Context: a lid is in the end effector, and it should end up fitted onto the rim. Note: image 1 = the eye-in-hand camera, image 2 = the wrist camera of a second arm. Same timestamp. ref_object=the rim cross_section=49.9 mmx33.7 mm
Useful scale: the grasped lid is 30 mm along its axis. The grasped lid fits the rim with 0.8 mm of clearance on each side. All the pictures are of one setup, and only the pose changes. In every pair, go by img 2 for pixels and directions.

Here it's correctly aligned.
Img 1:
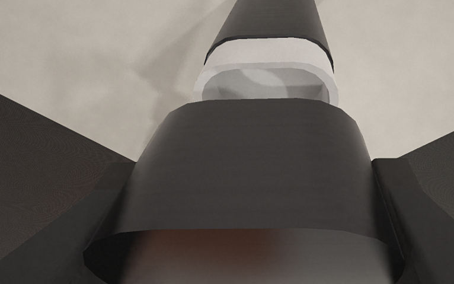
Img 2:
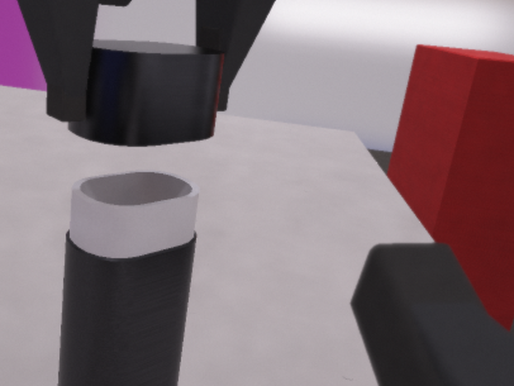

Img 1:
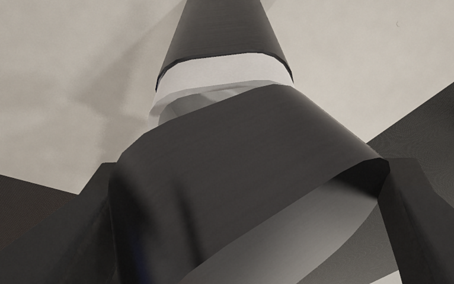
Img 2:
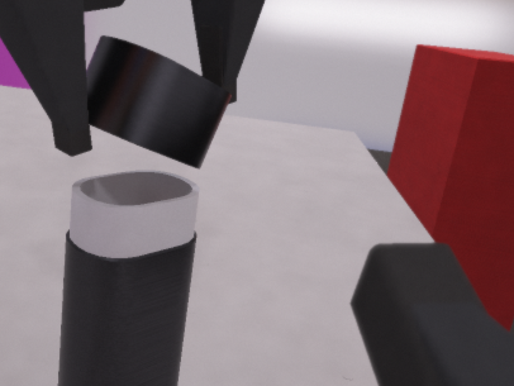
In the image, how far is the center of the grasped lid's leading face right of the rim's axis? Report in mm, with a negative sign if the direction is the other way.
-2

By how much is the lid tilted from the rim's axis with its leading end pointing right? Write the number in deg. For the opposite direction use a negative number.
-18

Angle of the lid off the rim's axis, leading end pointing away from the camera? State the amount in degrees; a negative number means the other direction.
-13

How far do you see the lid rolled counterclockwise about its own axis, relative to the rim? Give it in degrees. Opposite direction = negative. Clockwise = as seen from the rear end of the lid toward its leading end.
0
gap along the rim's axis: 17 mm

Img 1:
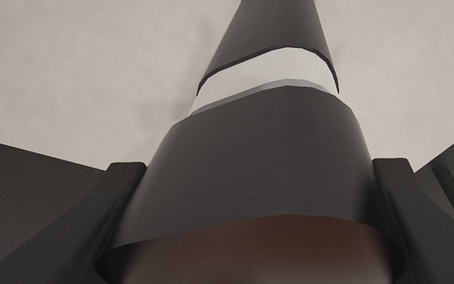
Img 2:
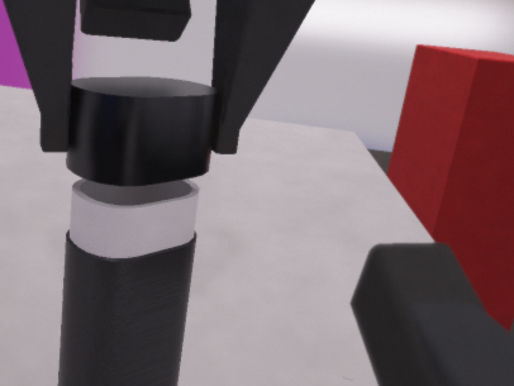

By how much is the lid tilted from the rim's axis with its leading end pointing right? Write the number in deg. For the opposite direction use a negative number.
0

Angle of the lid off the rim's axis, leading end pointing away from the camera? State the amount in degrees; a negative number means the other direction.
0

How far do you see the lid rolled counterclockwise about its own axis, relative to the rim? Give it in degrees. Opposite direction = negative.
0
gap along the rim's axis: 8 mm

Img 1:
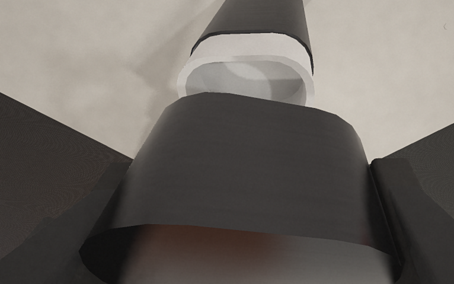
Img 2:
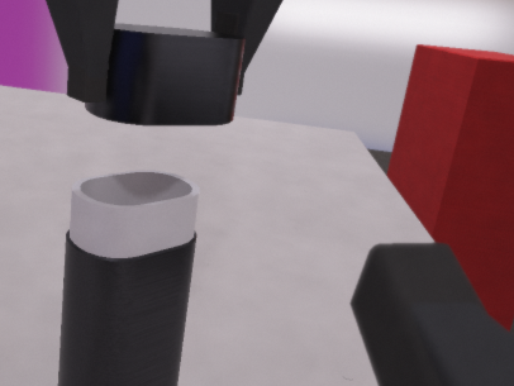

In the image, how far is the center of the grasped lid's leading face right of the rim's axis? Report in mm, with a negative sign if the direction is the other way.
6

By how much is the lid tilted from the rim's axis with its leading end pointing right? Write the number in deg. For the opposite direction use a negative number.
-1

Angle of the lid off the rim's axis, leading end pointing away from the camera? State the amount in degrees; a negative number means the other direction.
0

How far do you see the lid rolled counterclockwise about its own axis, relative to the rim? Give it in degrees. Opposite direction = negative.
-14
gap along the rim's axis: 28 mm
